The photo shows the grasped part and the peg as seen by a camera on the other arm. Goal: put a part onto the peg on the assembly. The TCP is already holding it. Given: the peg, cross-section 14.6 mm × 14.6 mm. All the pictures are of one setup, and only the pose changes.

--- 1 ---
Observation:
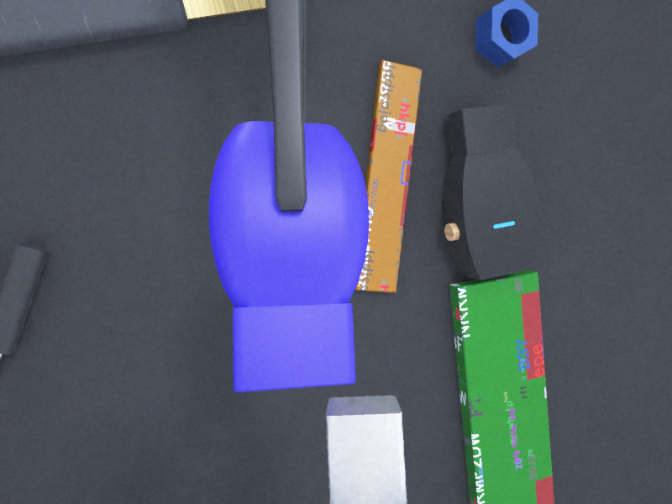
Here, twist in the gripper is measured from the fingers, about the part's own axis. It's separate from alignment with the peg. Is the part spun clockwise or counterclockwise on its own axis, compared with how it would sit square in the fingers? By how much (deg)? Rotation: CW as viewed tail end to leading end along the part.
counterclockwise, 8.2°
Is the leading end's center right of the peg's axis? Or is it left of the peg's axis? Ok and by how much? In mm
left, 15 mm
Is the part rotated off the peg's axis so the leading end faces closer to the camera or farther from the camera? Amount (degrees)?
closer, 3.5°
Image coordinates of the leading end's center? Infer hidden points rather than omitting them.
(291, 380)
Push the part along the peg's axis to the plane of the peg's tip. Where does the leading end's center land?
(292, 406)
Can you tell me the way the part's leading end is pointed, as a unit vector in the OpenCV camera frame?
[0.04, 0.99, -0.15]

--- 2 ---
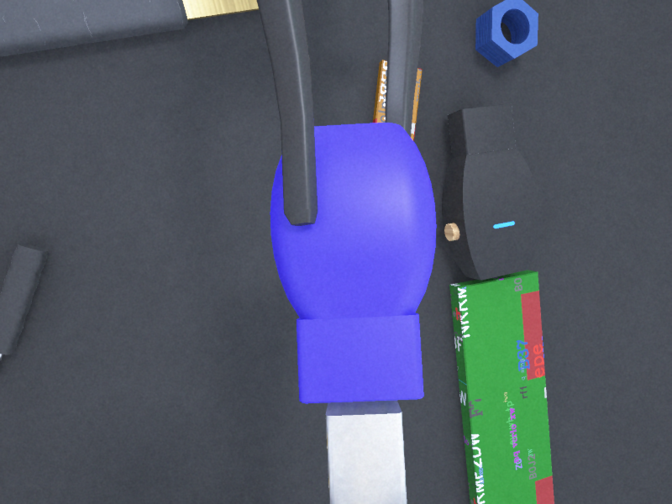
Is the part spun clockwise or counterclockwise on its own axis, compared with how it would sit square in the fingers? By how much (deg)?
counterclockwise, 30.3°
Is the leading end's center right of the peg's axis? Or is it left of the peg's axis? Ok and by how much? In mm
0 mm
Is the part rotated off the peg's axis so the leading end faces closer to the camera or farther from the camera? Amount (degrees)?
0.0°
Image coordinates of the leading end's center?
(360, 387)
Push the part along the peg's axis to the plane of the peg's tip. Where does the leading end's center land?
(361, 404)
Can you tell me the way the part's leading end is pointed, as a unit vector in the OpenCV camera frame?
[0.05, 1.00, -0.09]

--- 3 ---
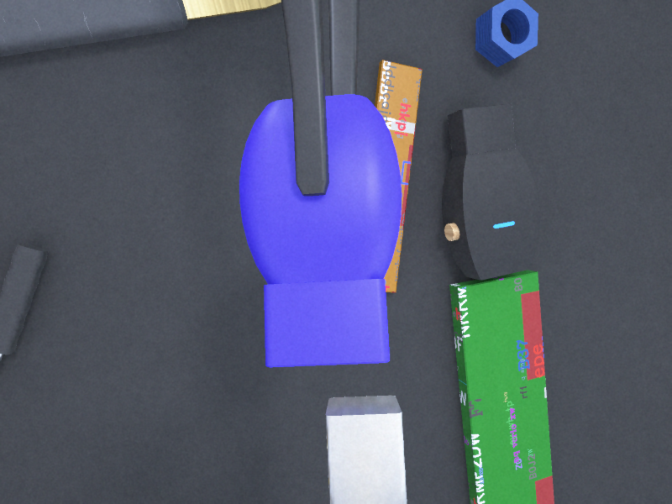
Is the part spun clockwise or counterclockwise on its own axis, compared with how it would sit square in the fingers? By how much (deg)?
counterclockwise, 7.2°
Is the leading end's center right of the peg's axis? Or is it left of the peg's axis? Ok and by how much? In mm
left, 6 mm
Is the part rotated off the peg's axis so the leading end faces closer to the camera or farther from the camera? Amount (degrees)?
closer, 3.6°
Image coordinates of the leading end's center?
(331, 359)
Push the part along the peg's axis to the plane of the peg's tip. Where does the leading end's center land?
(333, 407)
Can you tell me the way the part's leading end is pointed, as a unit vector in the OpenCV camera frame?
[0.05, 0.99, -0.15]
